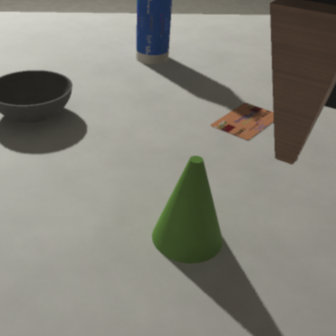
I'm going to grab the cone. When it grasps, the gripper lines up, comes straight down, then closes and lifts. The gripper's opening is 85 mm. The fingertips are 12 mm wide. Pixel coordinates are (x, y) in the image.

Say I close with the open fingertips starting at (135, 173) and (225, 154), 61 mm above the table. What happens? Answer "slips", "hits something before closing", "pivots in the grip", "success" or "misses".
misses
